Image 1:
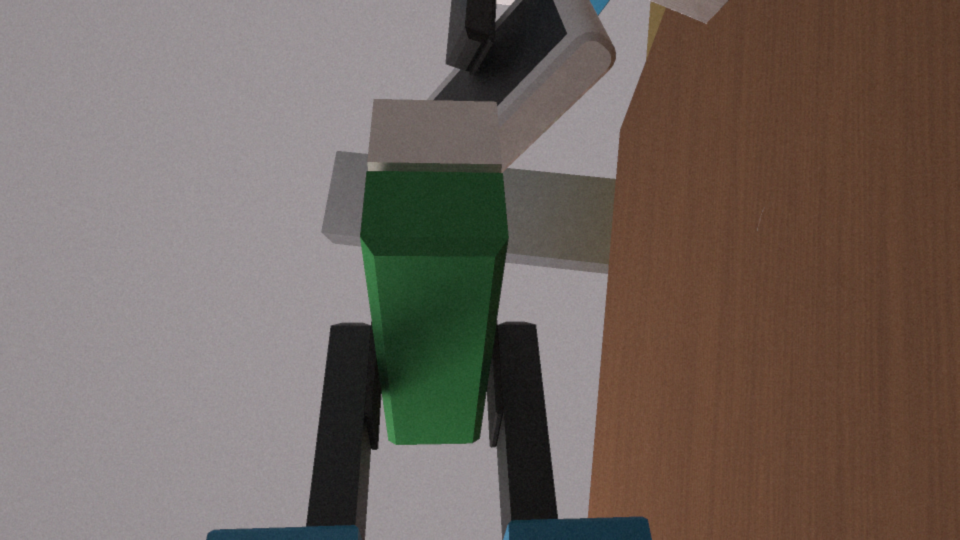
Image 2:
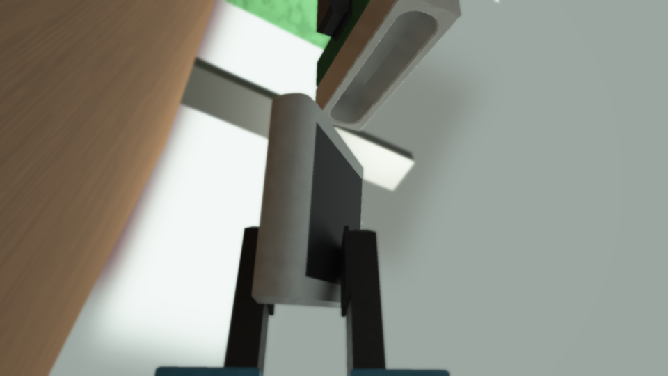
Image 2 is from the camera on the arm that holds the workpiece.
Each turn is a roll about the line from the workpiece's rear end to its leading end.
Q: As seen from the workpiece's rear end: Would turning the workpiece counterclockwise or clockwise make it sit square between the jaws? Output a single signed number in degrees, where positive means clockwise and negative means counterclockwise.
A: 20
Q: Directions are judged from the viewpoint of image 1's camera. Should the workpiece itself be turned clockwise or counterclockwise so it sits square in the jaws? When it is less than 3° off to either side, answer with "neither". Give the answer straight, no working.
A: Counterclockwise
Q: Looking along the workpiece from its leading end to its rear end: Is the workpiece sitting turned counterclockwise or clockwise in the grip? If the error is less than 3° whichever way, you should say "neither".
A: Clockwise
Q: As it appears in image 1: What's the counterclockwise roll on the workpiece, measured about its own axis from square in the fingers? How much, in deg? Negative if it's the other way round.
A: -20
